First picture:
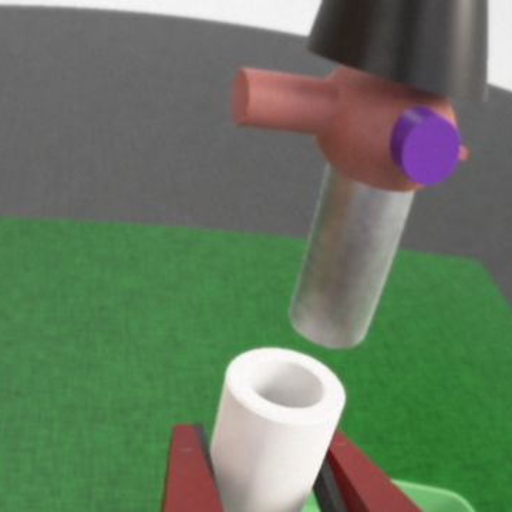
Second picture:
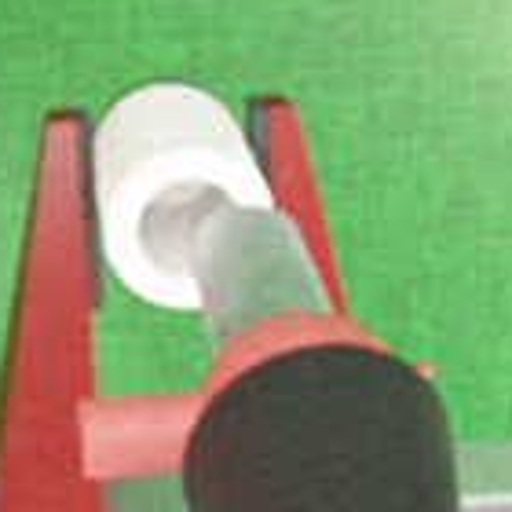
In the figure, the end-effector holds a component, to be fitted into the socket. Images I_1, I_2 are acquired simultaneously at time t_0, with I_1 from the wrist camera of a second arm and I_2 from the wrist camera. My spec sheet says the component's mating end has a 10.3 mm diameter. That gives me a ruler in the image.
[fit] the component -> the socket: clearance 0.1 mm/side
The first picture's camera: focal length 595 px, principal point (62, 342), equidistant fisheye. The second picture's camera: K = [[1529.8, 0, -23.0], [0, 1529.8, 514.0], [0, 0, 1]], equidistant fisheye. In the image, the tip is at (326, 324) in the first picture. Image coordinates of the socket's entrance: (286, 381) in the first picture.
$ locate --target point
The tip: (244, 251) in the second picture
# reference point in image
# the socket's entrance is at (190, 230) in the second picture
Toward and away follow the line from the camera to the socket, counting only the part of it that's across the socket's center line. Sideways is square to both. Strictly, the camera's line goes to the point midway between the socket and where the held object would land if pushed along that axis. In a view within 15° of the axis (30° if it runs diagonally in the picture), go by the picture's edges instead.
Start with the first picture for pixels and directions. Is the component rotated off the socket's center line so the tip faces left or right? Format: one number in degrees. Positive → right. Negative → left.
-3.2
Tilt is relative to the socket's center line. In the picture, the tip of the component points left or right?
left
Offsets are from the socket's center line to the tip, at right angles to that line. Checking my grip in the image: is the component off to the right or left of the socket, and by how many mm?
Right, 3.0 mm
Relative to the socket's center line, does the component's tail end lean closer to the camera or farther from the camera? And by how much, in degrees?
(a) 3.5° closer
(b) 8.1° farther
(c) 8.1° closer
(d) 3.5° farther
a
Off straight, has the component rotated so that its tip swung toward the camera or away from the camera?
Away from the camera
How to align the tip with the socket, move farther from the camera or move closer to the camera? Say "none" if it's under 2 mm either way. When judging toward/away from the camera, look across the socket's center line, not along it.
Closer
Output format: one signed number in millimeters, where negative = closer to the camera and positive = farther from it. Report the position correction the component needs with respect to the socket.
-2.7
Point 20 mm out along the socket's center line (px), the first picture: (321, 239)
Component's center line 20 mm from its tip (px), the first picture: (370, 177)
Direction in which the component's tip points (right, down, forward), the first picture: [-0.03, 0.79, 0.61]
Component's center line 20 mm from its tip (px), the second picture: (286, 370)
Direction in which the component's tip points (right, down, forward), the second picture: [-0.02, -0.61, 0.80]
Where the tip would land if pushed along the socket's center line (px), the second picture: (231, 217)
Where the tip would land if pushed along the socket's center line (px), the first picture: (311, 377)
